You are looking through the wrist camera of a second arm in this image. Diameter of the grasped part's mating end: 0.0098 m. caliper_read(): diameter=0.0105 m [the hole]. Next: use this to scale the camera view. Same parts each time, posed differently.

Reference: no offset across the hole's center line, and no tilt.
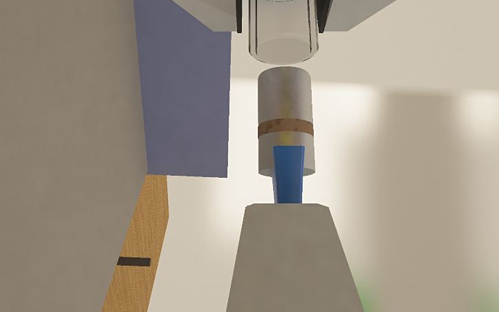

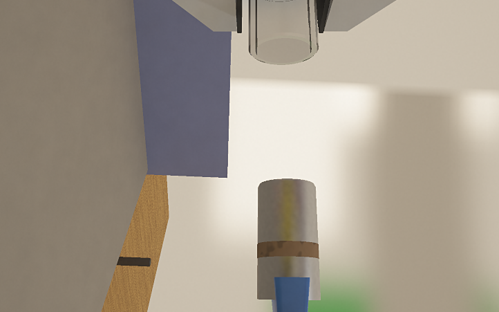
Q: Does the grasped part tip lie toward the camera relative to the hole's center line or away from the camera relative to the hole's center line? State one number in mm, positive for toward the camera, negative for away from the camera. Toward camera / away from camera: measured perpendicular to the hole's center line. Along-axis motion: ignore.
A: 0.1

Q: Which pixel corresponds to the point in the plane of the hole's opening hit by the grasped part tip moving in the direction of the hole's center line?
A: (283, 51)
